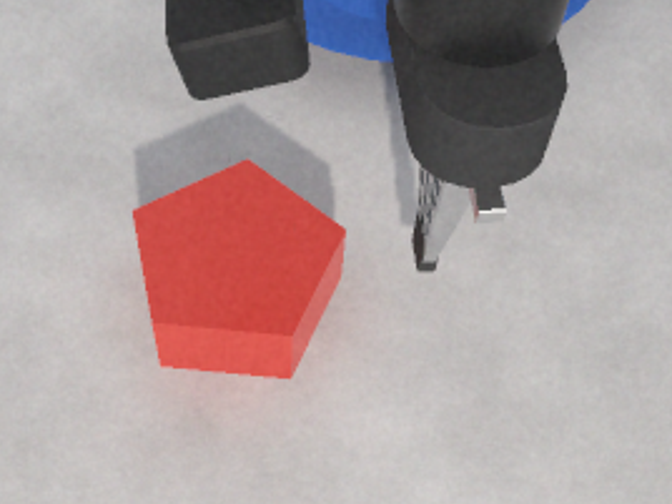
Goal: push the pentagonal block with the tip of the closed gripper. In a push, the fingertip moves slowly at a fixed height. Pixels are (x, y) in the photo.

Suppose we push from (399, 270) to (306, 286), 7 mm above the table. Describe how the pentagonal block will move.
It slides along with almost no turn.
